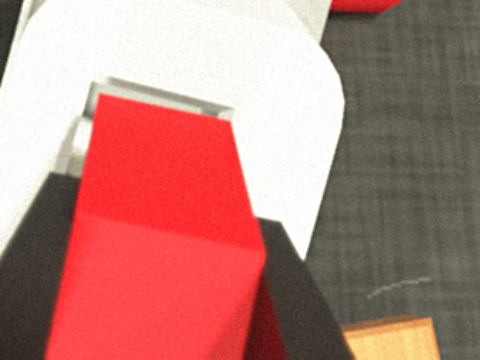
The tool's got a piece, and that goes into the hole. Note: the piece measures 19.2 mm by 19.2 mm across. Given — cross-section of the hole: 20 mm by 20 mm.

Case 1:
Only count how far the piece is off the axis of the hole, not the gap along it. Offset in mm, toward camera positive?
1.5 mm

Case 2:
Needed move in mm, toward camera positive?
-1.5 mm

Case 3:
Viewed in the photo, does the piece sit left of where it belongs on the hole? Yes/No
No

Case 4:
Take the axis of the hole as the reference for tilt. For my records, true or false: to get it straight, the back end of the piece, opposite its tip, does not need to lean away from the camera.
False

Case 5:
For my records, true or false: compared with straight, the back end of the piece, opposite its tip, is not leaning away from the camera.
True

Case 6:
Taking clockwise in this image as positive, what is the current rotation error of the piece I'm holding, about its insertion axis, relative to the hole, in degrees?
-3°

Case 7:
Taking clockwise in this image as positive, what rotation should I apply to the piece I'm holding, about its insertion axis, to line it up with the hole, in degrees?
+3°

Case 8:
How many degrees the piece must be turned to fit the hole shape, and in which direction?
3° clockwise

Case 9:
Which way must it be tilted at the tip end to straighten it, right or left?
left
